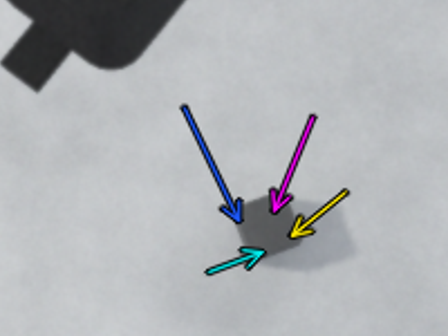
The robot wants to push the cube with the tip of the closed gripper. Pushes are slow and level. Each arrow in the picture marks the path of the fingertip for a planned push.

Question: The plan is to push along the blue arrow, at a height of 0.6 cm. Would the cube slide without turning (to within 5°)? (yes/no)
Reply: no
